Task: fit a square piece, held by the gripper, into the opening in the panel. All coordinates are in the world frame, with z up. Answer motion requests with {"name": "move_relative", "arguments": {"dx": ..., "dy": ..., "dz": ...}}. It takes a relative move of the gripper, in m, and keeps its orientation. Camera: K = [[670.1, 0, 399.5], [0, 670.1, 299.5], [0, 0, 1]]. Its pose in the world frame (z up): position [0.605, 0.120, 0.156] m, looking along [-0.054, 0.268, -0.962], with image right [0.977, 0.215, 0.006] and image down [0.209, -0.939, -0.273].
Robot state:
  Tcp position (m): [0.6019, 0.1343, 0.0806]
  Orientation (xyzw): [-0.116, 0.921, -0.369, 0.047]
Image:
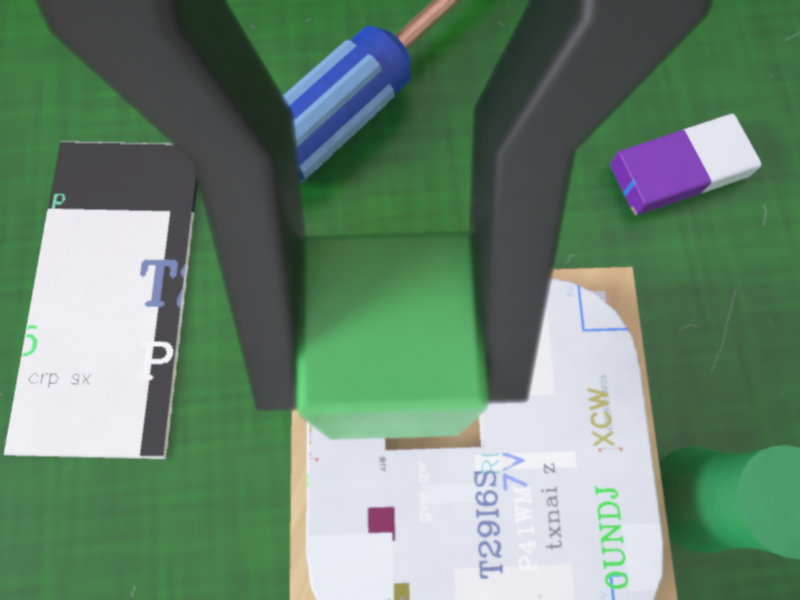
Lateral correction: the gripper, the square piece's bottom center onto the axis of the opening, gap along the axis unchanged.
{"name": "move_relative", "arguments": {"dx": 0.0075, "dy": 0.0021, "dz": 0.0000}}
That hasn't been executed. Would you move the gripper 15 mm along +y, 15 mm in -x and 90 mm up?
{"name": "move_relative", "arguments": {"dx": -0.0150, "dy": 0.0150, "dz": 0.0900}}
